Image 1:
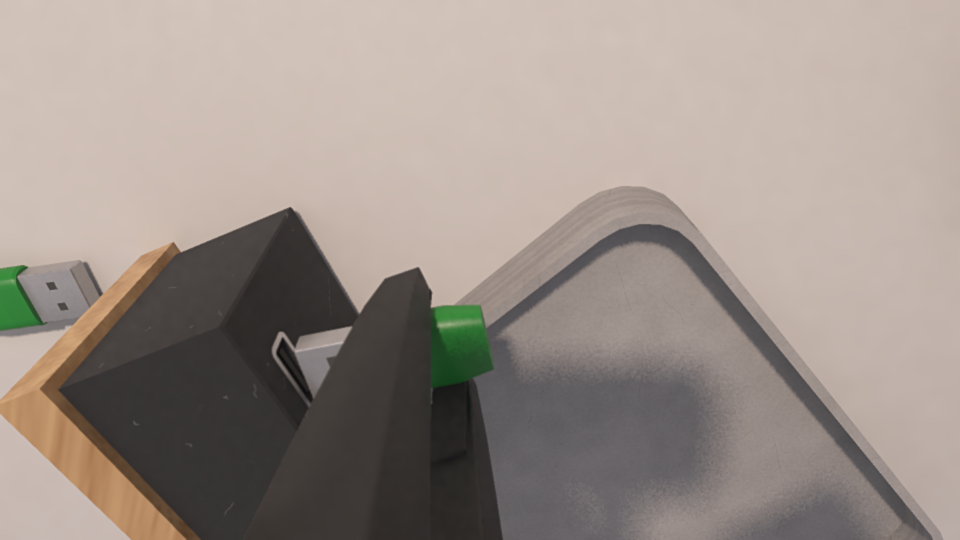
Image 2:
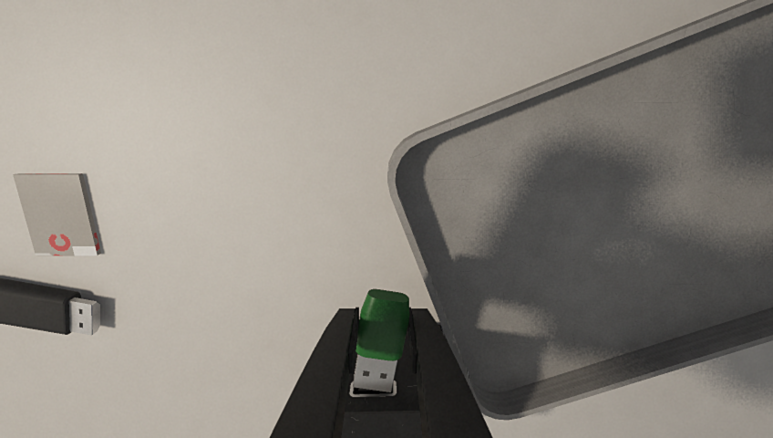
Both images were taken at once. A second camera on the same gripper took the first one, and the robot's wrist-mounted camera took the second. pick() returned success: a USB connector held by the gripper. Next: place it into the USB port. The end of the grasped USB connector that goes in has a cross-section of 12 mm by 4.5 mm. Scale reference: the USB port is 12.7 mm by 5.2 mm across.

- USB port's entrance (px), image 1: x=297, y=372
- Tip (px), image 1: x=307, y=371
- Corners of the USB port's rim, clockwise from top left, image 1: x=282, y=335, x=318, y=388, x=313, y=407, x=274, y=353
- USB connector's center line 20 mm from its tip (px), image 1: x=421, y=350
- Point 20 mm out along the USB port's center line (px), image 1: x=402, y=333
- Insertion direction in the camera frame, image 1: [-0.93, 0.35, 0.14]
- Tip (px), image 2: x=372, y=385
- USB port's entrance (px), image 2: x=373, y=388
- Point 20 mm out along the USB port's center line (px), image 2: x=370, y=332
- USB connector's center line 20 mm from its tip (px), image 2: x=382, y=329
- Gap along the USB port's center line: 2.4 mm
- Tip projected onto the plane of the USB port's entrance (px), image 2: x=372, y=391
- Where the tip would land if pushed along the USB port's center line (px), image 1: x=295, y=376
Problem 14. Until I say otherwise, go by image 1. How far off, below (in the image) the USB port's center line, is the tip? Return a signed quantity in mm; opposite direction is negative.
0.6
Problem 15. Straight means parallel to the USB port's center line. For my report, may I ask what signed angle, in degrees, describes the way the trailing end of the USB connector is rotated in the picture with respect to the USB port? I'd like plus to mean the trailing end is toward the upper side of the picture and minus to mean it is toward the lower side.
-9°
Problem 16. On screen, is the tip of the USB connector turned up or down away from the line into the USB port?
up
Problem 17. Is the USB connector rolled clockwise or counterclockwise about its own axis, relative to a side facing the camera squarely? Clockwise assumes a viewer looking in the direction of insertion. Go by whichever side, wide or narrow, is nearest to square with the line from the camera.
Counterclockwise
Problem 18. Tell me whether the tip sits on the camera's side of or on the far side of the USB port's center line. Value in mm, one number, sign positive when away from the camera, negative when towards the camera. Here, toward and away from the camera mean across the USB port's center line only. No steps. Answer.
-1.4
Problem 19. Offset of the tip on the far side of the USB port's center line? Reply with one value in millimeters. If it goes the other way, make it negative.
-1.4
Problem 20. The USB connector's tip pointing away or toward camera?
toward
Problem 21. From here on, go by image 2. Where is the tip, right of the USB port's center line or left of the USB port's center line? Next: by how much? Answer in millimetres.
0.3 mm left
